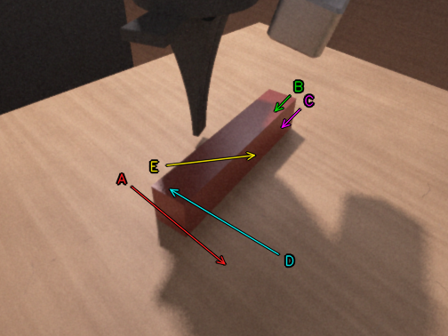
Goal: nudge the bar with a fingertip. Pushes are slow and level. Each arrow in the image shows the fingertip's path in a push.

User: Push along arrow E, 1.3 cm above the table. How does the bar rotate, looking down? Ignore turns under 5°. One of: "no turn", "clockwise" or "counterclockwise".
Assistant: counterclockwise
